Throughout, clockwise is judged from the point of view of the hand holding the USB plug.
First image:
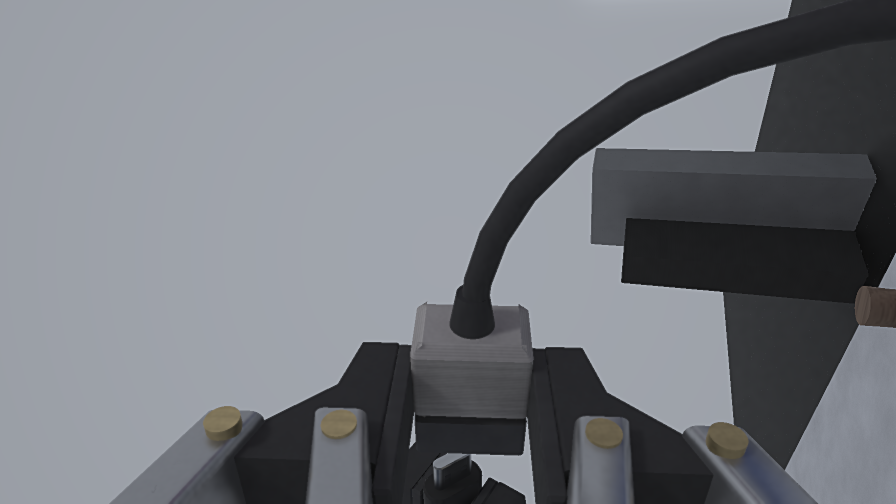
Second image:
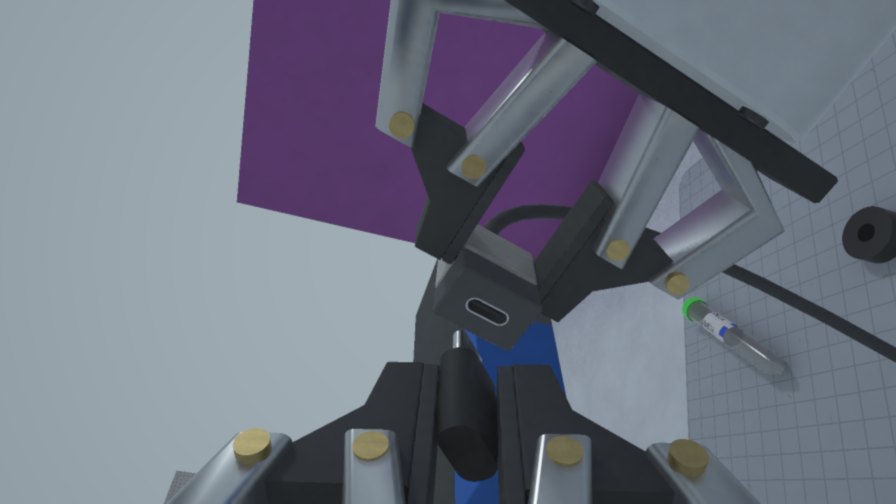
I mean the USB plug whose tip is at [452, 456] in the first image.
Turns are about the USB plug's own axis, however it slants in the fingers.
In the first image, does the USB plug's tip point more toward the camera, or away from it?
Toward
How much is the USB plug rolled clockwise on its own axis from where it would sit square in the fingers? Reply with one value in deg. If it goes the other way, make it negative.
-26
